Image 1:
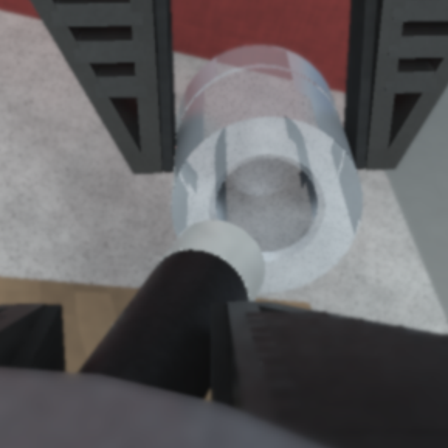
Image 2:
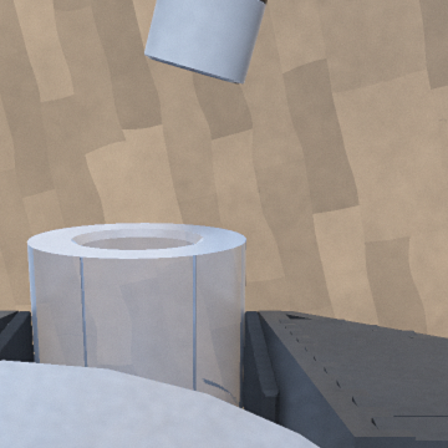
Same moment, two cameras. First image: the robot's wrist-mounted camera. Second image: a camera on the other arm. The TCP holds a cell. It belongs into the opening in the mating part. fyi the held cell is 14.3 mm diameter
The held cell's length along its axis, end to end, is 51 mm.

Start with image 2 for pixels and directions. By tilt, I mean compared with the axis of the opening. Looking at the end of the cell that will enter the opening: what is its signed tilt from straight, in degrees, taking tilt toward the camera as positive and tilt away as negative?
-4°
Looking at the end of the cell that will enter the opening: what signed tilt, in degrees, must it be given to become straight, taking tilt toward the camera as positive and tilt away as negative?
4°
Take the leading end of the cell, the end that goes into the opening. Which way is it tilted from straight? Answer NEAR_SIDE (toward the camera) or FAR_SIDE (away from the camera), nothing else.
FAR_SIDE
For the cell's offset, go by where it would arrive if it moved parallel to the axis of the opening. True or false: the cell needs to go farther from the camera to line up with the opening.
True
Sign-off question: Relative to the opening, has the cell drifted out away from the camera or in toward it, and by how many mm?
In toward the camera, 2.7 mm
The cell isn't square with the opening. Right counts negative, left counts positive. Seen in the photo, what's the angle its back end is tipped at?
-15°
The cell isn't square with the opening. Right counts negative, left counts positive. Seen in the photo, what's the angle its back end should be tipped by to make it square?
15°
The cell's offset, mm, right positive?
8.3 mm
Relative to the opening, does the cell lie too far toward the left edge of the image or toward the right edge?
It lies too far toward the right edge.
